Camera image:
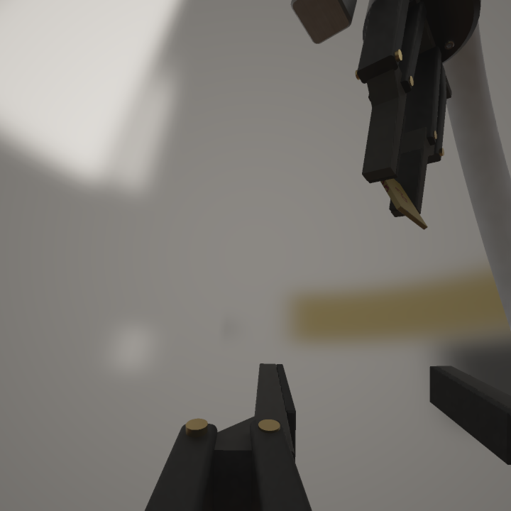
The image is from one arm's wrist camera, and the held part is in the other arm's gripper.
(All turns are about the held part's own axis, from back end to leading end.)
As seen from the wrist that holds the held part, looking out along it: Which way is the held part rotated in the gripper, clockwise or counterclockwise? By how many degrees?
Clockwise, 9.9°
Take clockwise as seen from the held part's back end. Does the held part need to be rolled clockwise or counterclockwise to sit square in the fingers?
Counterclockwise
